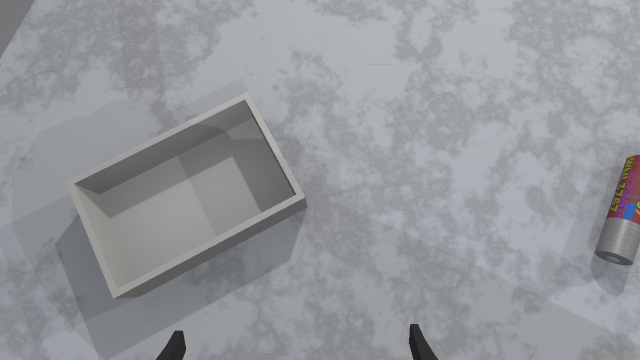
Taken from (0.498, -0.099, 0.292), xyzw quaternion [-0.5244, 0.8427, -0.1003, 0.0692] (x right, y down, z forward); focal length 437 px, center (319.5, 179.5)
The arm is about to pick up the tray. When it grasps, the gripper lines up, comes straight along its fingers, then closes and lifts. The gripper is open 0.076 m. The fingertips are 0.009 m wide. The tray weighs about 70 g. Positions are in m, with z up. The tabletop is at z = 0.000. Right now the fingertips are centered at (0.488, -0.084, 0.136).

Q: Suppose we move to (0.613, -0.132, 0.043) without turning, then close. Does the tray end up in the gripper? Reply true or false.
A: false

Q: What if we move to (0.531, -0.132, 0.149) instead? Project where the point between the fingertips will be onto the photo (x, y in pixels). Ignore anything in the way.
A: (368, 155)

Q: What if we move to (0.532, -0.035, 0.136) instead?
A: (116, 281)

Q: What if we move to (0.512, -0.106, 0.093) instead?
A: (324, 251)

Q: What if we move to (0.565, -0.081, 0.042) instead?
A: (245, 196)

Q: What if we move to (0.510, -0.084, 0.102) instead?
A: (279, 278)

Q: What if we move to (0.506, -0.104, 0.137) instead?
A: (327, 259)
